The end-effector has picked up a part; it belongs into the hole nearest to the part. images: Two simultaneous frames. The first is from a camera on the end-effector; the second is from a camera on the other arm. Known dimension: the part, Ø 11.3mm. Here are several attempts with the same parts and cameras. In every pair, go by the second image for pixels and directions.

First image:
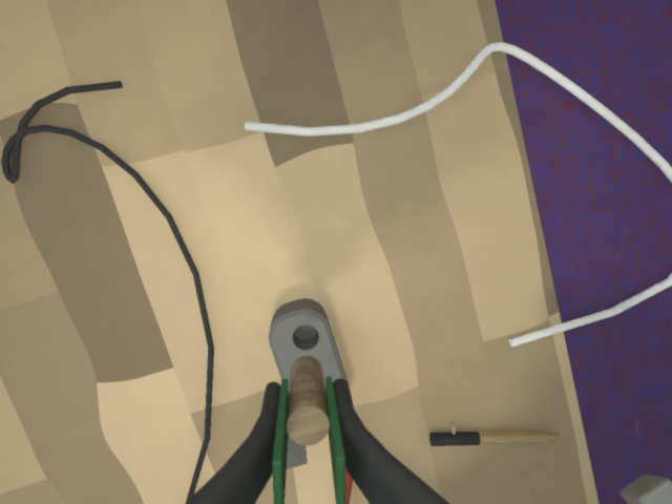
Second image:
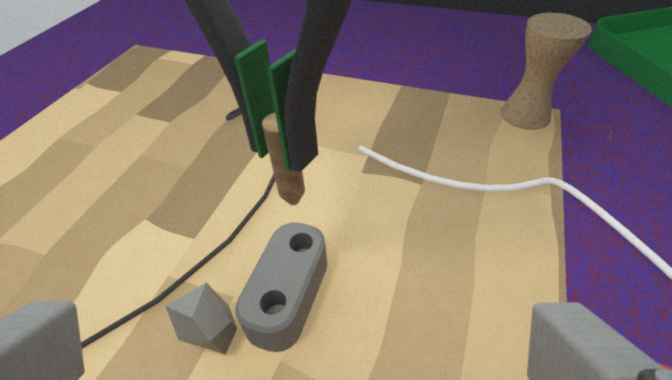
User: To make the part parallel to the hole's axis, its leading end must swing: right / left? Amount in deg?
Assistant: 1° left
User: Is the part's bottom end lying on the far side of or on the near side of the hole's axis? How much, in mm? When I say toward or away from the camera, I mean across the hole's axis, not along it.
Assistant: 0.1 mm to the far side
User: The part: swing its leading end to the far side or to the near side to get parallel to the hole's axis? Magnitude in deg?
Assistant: 0°
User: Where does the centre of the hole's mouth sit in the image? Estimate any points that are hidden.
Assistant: (301, 242)
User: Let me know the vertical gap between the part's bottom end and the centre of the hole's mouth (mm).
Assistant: 29.8

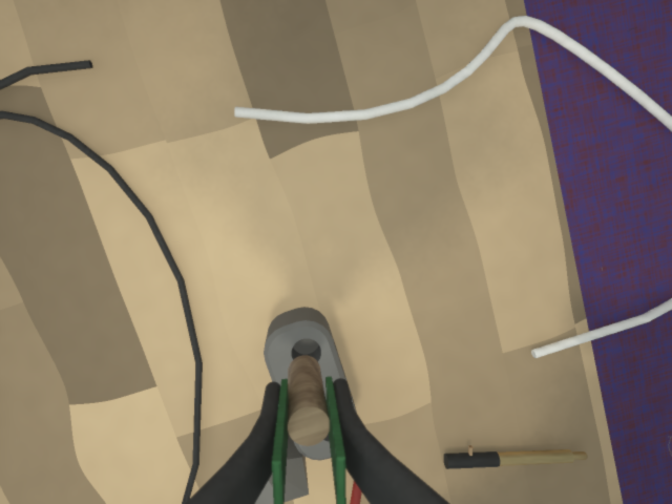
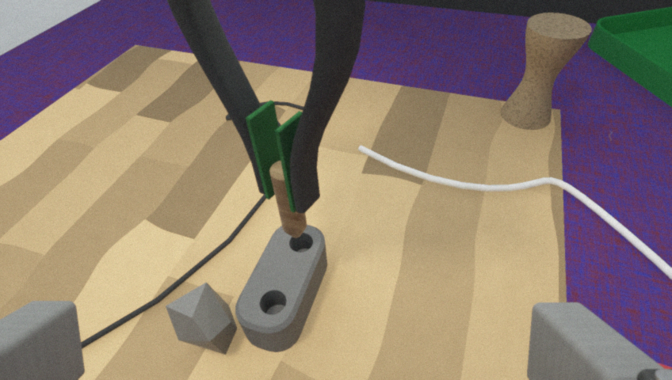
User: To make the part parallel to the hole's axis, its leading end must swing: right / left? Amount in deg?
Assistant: 0°
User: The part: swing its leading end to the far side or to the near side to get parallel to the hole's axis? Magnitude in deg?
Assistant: 1° to the near side
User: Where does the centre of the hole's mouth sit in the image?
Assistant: (301, 242)
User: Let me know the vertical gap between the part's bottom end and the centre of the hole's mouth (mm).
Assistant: 7.2

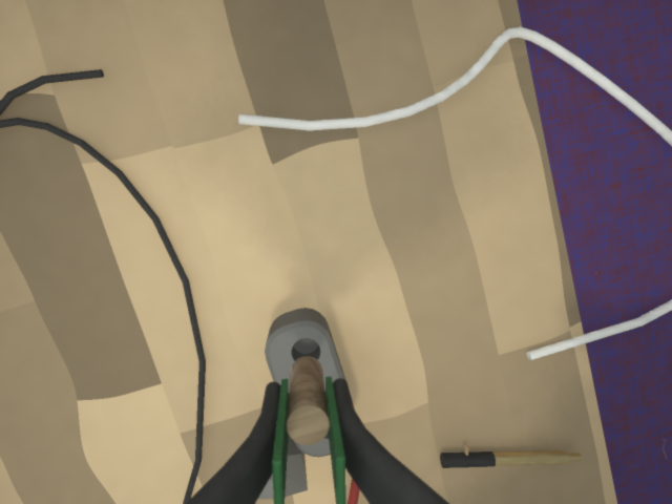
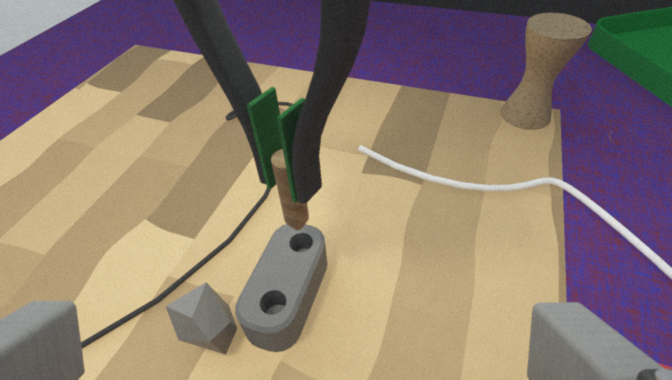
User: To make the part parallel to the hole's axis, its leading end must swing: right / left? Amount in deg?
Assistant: 0°
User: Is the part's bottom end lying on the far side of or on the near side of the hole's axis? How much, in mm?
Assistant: 0.0 mm
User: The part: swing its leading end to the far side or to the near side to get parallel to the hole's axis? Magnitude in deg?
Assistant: 0°
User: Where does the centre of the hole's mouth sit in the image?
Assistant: (301, 242)
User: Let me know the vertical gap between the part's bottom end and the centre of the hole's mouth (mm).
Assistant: 12.5
